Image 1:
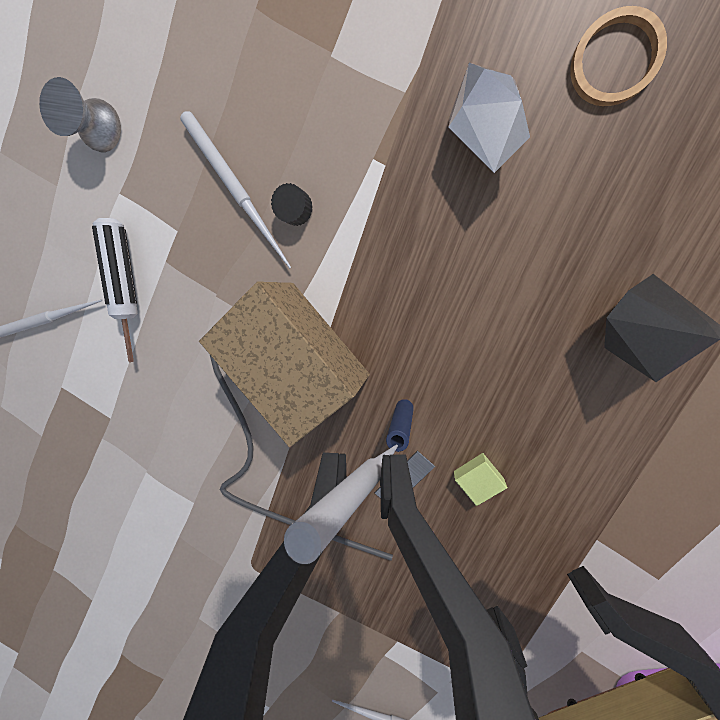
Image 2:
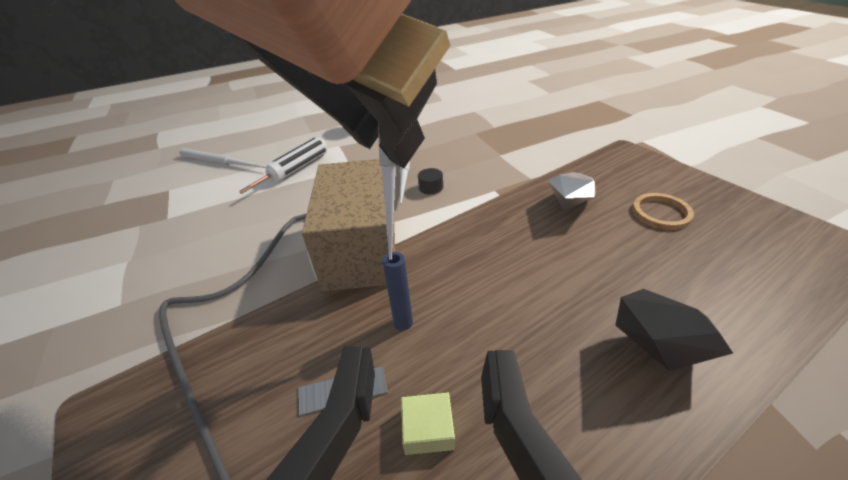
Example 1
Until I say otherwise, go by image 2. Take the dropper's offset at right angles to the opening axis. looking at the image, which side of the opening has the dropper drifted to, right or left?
left
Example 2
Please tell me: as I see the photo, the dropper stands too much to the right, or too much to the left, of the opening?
Too much to the left
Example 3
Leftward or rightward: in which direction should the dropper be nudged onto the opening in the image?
Rightward
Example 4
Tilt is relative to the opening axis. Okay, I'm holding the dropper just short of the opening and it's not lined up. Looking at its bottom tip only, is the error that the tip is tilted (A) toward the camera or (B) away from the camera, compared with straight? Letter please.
A
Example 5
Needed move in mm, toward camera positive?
-1.1 mm
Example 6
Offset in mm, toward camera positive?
1.1 mm
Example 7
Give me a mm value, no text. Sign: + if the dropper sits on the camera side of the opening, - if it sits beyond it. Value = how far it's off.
1.1
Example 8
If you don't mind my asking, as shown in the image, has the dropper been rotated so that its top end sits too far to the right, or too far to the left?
Its top end sits 7° too far to the right.
